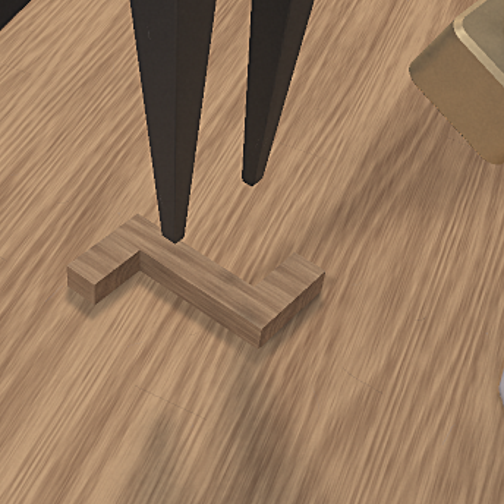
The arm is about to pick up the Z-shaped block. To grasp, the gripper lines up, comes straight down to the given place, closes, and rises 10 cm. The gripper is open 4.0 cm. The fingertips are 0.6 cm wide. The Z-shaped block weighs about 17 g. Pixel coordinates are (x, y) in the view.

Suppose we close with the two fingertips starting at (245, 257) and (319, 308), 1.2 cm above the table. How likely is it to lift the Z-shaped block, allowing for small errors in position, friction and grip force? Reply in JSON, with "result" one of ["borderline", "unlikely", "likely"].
{"result": "borderline"}
